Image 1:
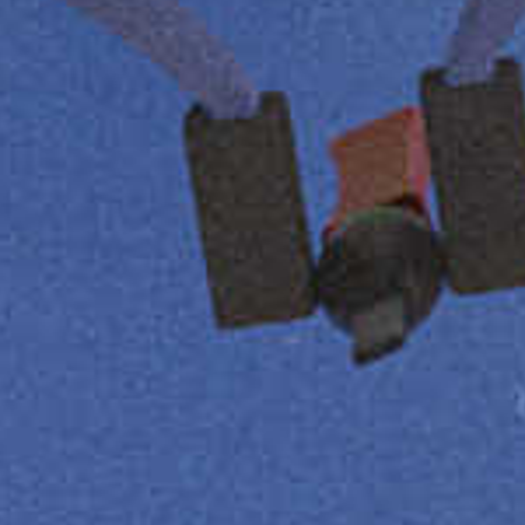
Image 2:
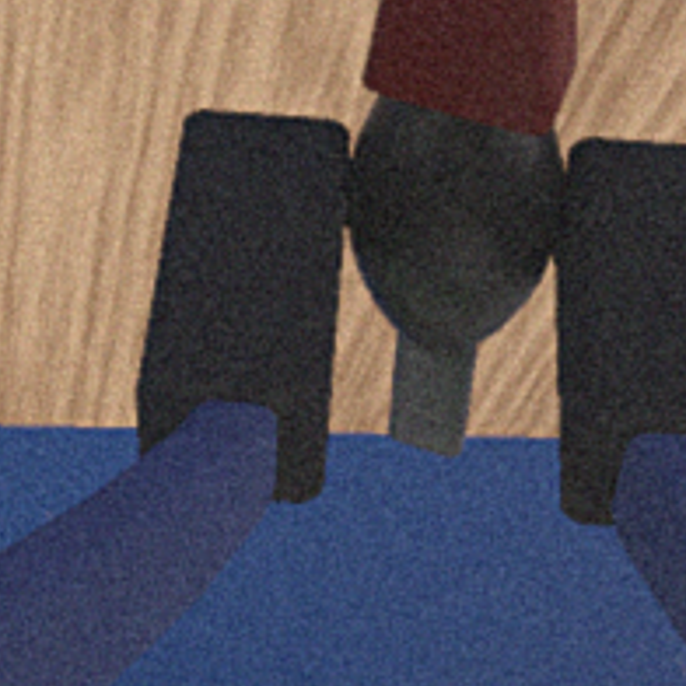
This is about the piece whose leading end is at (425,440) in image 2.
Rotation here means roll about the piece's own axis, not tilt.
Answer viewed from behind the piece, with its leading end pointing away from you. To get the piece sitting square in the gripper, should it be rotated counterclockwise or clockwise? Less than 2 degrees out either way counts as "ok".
Counterclockwise
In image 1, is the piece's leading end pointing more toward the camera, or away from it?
Toward
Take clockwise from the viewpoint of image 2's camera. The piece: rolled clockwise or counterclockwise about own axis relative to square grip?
Clockwise
